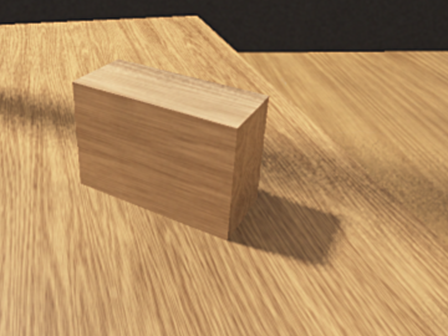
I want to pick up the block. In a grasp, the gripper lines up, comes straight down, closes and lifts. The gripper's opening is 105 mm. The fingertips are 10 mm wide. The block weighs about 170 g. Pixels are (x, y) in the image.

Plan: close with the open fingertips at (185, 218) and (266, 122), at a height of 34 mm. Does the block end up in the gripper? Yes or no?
Yes
